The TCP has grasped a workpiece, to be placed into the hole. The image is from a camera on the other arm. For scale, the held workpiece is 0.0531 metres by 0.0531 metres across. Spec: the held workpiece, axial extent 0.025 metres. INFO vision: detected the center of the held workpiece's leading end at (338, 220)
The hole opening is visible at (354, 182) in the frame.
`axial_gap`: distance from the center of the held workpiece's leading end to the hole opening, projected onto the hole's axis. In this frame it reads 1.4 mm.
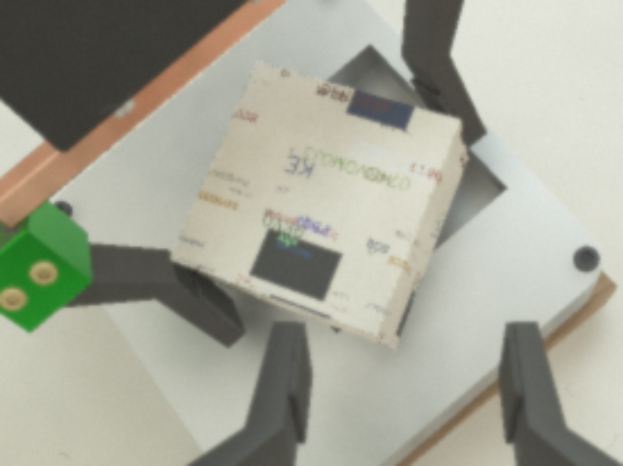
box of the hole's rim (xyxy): [211, 43, 508, 334]
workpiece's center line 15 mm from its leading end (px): (323, 203)
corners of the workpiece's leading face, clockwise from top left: (288, 104), (467, 159), (395, 349), (212, 281)
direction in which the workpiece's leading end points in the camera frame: [0.16, 0.22, 0.96]
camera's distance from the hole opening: 19.7 cm
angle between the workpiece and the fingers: 37°
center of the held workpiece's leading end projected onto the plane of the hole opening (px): (340, 222)
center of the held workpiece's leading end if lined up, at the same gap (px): (352, 180)

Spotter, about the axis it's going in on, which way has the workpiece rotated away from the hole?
Counterclockwise

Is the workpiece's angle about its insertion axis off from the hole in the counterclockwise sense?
Yes.

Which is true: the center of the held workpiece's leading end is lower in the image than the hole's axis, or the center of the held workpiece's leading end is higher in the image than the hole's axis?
lower

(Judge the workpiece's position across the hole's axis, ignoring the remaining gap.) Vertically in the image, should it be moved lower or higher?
Higher

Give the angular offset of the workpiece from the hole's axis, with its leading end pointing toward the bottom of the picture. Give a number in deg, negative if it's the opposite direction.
1

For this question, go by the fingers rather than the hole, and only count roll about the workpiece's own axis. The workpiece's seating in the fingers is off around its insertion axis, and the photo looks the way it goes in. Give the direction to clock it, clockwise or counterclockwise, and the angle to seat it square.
clockwise, 30°

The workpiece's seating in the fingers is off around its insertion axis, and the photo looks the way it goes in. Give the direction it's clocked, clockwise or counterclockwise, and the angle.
counterclockwise, 30°

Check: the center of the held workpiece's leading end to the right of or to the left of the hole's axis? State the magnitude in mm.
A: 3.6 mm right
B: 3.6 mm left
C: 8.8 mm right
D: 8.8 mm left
B

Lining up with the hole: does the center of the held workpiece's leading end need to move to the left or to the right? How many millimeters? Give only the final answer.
3.6 mm right
